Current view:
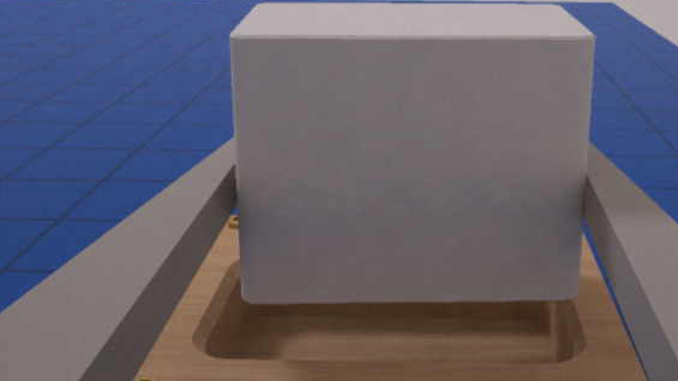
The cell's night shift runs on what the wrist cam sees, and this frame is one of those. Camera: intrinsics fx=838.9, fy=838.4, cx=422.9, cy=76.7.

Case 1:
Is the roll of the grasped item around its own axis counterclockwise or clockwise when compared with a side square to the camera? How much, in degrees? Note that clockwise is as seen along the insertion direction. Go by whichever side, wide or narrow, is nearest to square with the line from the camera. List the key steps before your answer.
Across its bottom, its midline runs from x=255, y=262 to x=560, y=260
Square to the camera, that would run from x=256, y=260 to x=561, y=262
So it's rolled about 2° counterclockwise
So: 2° counterclockwise
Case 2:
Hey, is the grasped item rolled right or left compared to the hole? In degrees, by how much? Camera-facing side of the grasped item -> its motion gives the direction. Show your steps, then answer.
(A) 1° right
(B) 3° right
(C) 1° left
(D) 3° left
Across its bottom, its midline runs from x=255, y=262 to x=560, y=260
Matched to the hole, that would run from x=257, y=259 to x=562, y=263
So it's rolled about 3° right
So: B
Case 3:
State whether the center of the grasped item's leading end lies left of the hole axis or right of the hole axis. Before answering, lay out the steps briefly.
Bottom at x=409, y=261, hole at x=392, y=300
Gap along the axis ≈ 8.0 mm
Pushed straight in, it lands at x=409, y=300
Its miss has a component of 16.6 px right
Scale that way ≈ 5.34 px/mm
Offset = 16.6 / 5.34 = 3.1 mm
So: right
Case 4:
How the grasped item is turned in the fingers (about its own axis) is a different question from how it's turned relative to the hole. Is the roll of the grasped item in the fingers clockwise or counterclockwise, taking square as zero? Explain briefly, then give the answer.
Across its bottom, its midline runs from x=255, y=262 to x=560, y=260
Square in the fingers, that would run from x=257, y=258 to x=562, y=264
So it's rolled about 4° counterclockwise
So: counterclockwise
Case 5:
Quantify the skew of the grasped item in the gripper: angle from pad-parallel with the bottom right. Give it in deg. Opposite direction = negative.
0
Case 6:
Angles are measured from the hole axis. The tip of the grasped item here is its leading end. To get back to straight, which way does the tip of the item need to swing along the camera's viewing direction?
Toward the camera
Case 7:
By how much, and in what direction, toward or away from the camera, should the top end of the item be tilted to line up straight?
2° away from the camera
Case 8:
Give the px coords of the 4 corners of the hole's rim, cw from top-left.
x=244, y=255, x=549, y=259, x=580, y=357, x=195, y=352
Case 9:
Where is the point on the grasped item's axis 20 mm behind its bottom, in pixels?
x=410, y=159
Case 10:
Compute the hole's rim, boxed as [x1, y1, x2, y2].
[195, 255, 580, 357]
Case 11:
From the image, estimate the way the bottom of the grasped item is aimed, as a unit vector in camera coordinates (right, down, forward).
[-0.01, 0.97, 0.25]
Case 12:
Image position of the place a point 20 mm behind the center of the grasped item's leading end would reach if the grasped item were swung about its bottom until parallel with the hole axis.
x=410, y=158
